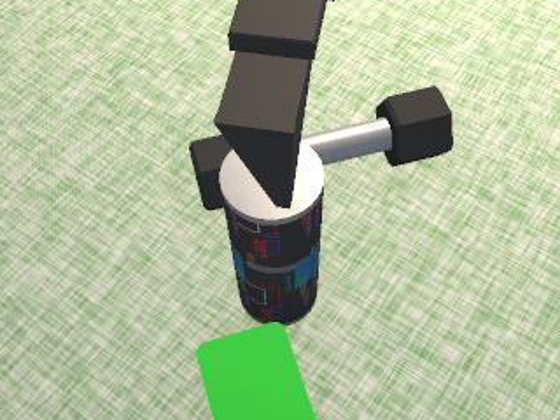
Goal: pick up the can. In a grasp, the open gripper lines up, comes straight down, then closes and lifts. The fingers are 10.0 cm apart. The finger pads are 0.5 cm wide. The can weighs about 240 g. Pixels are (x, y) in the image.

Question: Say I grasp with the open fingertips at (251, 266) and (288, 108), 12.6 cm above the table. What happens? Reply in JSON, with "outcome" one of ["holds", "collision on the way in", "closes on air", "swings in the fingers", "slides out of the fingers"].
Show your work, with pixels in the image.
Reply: Way in: clear.
The fingers overlap it by 0.8 cm from their tips.
Width at the pads: 5.2 cm
Once gripped, the pads press on it head-on.
Weight: about 240 g
Center of mass: (275, 241), 0.1 cm horizontally from the middle of where it's gripped
The pads can hold that.
Answer: {"outcome": "holds"}
